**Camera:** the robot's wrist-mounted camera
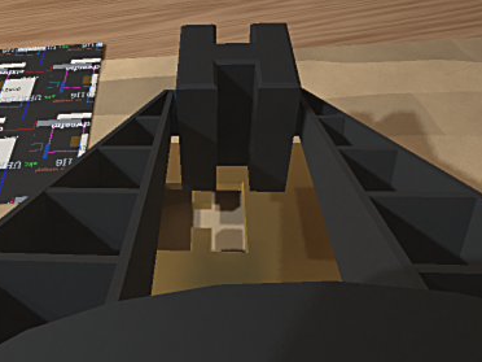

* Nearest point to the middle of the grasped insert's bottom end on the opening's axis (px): (200, 145)
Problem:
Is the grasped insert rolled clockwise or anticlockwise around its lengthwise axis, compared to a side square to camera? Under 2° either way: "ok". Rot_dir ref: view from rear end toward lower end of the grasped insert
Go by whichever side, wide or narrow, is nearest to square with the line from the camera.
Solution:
Anticlockwise
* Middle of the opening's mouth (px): (201, 214)
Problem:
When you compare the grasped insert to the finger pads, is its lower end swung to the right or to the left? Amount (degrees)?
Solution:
0°
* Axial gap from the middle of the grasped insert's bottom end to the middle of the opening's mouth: 37.8 mm
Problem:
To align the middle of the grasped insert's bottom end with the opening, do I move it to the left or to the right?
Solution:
Left
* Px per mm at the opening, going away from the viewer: 2.0
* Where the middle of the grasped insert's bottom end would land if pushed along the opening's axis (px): (228, 226)
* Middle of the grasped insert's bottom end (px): (231, 157)
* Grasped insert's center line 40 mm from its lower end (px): (235, 53)
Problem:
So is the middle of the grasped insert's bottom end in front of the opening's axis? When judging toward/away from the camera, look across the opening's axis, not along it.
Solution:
Yes
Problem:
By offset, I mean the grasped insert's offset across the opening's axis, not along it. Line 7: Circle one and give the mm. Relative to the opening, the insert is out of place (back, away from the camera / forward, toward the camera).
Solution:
Forward, toward the camera, 5.6 mm
